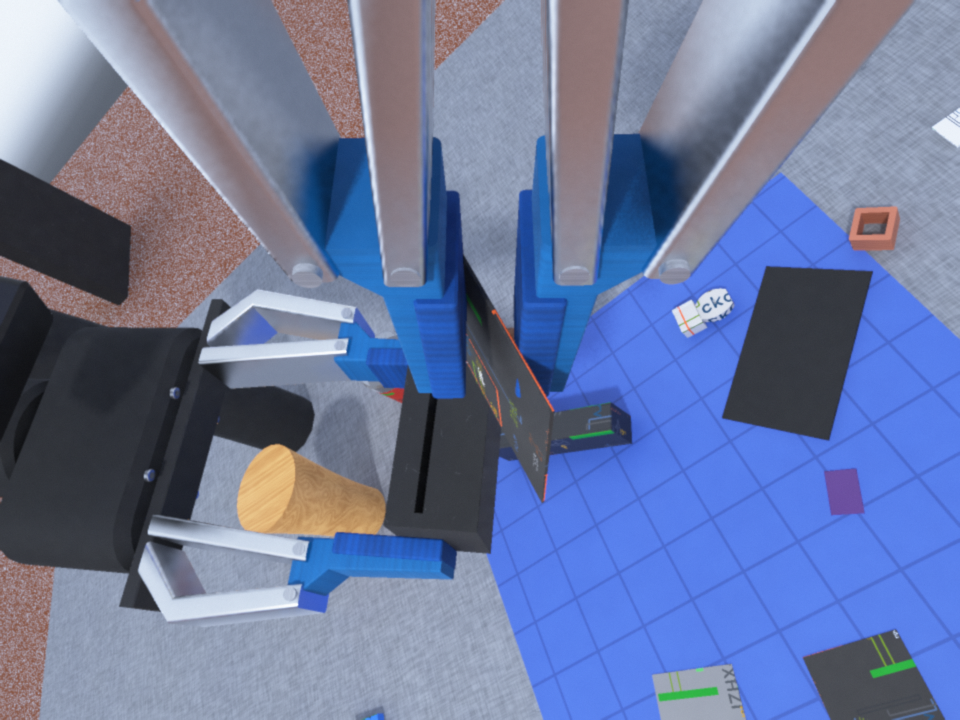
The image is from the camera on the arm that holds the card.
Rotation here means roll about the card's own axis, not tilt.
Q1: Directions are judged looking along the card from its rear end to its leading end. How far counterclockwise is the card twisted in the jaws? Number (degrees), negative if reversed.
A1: 26
